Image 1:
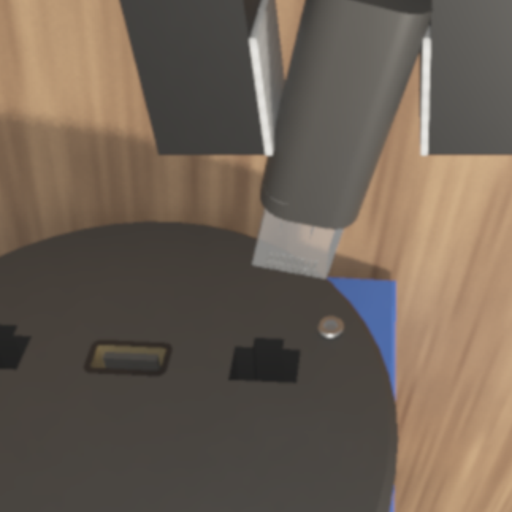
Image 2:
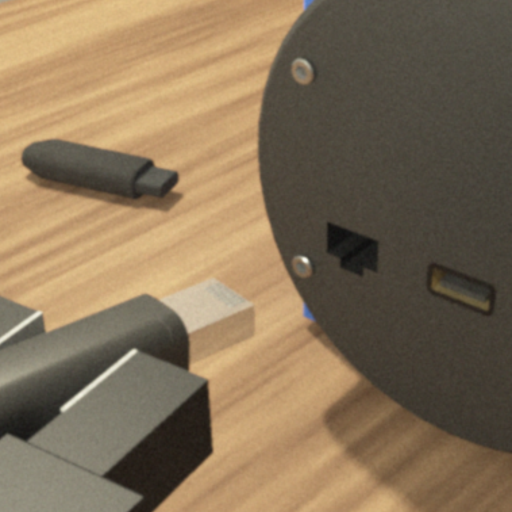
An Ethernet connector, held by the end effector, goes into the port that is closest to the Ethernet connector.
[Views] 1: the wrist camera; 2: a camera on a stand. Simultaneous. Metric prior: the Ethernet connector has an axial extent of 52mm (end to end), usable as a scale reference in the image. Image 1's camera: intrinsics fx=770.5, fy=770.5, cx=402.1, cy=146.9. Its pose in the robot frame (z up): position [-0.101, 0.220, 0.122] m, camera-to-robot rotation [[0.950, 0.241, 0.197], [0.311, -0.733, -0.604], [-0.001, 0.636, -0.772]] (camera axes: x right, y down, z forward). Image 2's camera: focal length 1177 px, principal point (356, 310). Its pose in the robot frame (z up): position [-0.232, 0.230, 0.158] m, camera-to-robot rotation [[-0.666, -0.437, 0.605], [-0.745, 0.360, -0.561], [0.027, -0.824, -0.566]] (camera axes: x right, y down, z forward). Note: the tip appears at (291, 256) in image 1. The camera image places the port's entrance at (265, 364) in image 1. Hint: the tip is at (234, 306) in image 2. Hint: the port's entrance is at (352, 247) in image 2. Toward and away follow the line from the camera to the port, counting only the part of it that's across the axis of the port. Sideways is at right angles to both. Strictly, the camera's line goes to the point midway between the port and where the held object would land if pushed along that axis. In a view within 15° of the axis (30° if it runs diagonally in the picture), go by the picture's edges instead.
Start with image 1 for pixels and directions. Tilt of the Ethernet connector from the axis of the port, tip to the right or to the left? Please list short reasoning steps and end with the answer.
Tip at (291, 256)
30 mm back along its center line: (333, 116)
If it were straight, that would be at (289, 103)
The difference has a component of 43.7 px to the right
At about 7.55 px/mm, that's 43.7 / 7.55 = 5.8 mm
Its rear end leans asin(5.8 / 30) = 11° that way, so its tip points to the left
Final answer: left

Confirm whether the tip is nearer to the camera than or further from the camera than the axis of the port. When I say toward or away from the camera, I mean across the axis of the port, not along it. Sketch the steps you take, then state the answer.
Image 1: tip at (291, 256), port at (265, 364)
Image 2: tip at (234, 306), port at (352, 247)
Let g be the gap along the axis, d the offset away from image 1's camera, and s the offset to the right in image 1
s ≈ 5.0 mm
In image 1 it looks 16.0 mm out along the axis: 0.57 g + 0.82 d - 0.02 s = 16.0
In image 2 it looks -3.8 mm across the axis (down is positive): 0.78 d - 0.63 s = -3.8
Solving: g = 29.4 mm, d = -0.8 mm
Final answer: nearer

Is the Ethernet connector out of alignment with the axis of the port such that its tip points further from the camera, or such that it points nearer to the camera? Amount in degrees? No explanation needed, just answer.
further, 4 degrees

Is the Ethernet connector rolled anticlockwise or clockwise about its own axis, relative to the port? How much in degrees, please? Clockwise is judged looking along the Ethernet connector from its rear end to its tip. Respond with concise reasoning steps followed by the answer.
Across its tip, its midline runs from (254, 249) to (327, 263)
Matched to the port, that would run from (254, 249) to (327, 263)
So it's rolled about 0°
Final answer: 0 degrees
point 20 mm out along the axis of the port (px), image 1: (261, 293)
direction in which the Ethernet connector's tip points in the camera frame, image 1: [-0.28, 0.71, 0.64]
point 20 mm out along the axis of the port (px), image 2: (289, 292)
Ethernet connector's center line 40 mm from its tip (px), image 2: (36, 391)
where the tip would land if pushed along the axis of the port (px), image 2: (331, 238)
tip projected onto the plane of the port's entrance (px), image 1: (292, 366)
